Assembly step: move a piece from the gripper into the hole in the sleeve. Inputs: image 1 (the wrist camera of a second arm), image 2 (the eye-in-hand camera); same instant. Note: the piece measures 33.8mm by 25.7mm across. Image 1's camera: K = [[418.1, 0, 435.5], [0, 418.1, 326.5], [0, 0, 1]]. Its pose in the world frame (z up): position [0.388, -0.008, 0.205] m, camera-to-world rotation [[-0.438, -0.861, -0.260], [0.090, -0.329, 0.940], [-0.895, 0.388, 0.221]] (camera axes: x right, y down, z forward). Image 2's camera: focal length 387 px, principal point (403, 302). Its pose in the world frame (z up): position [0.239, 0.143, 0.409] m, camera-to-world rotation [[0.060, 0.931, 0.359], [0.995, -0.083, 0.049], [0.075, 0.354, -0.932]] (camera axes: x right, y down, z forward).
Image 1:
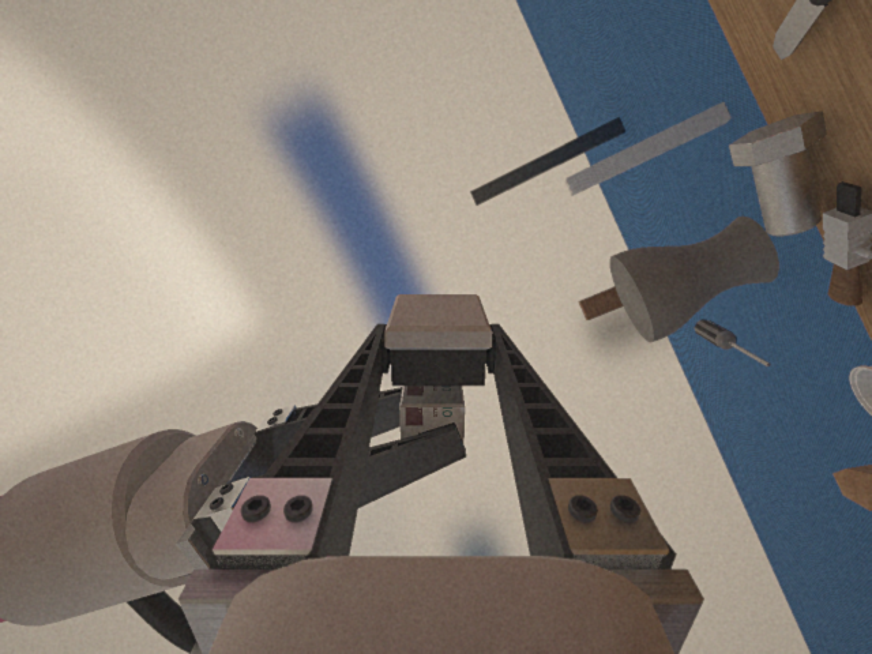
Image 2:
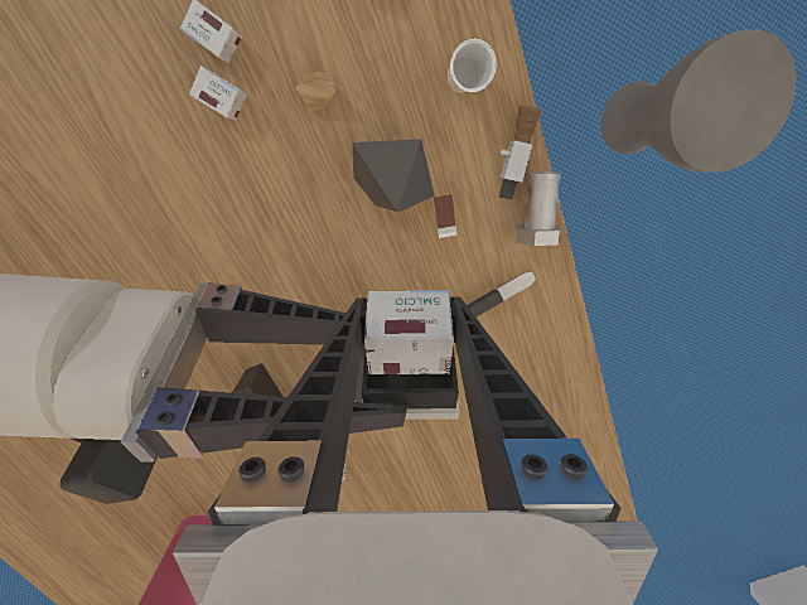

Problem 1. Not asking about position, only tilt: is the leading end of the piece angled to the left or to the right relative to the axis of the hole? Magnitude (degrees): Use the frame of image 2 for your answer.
0°

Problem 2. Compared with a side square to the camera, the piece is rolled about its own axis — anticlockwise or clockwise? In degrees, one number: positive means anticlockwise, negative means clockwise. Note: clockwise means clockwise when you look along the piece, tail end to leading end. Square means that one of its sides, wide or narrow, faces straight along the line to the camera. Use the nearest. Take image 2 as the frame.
0

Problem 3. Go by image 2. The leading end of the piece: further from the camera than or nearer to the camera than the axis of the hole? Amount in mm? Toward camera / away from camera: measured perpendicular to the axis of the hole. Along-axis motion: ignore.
Nearer, 2.3 mm

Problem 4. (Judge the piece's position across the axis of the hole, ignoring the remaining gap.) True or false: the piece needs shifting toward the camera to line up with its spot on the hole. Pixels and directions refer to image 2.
False
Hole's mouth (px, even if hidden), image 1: (438, 362)
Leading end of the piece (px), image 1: (432, 385)
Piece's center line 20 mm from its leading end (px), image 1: (432, 425)
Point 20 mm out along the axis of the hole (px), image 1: (437, 404)
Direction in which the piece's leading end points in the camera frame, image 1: [0.00, -0.94, -0.34]
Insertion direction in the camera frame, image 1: [0.00, -0.94, -0.34]
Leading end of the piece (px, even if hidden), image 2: (408, 350)
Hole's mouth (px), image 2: (409, 359)
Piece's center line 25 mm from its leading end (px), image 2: (408, 313)
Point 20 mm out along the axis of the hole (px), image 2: (409, 333)
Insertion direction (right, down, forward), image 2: [0.01, 0.68, 0.73]
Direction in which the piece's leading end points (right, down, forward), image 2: [0.01, 0.68, 0.73]
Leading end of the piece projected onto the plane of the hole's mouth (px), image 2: (408, 363)
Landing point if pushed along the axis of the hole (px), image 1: (432, 362)
